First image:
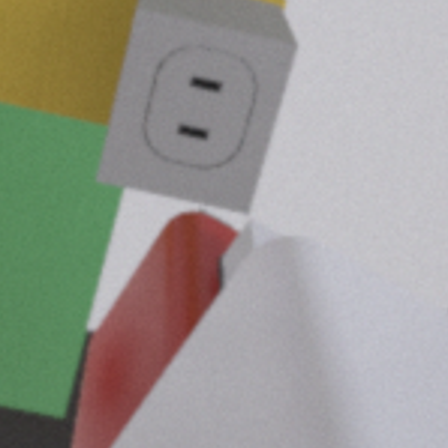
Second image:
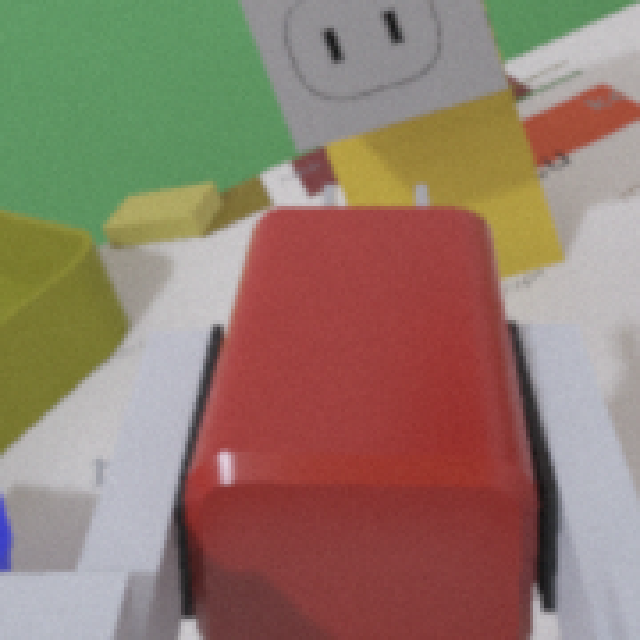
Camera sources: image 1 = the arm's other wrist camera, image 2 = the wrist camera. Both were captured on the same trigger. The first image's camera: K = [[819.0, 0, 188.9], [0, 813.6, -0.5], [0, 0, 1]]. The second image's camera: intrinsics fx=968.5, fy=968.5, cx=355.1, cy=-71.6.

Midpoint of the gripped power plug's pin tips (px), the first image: [194, 249]
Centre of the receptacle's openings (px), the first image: [199, 108]
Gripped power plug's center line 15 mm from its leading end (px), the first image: [196, 299]
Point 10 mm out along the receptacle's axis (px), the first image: [200, 124]
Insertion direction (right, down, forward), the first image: [0.00, -0.25, 0.97]
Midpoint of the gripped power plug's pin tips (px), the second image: [375, 204]
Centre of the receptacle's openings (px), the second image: [363, 36]
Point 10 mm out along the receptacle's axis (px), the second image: [363, 55]
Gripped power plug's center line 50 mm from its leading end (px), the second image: [364, 500]
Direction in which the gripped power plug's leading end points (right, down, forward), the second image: [0.04, -0.26, 0.96]
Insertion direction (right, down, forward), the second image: [0.00, -0.25, 0.97]
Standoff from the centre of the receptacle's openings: 62 mm
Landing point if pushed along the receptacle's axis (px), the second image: [368, 43]
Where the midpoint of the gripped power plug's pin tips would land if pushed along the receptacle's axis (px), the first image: [191, 109]

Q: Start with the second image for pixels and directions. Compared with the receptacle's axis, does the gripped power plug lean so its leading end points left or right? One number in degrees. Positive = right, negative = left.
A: 3

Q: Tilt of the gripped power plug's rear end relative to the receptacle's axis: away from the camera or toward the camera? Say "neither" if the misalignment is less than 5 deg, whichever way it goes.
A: neither

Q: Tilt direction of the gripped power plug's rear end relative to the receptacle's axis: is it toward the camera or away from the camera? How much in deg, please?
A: Away, 1 deg

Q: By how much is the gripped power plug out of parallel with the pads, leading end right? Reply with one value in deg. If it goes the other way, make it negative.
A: 3

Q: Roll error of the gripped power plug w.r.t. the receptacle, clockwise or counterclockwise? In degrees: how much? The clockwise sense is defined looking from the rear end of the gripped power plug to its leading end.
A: Clockwise, 18 deg

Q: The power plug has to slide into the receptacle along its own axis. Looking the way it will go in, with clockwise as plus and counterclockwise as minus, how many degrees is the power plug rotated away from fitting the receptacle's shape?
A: +18°

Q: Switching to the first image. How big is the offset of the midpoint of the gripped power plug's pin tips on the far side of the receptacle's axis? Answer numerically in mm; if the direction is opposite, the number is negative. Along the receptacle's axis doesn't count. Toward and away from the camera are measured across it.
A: 0
